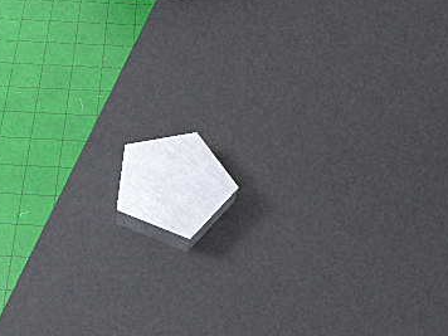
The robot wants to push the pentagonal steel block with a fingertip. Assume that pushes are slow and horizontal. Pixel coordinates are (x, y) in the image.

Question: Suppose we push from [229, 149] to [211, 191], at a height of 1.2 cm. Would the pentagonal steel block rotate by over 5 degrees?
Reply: Yes
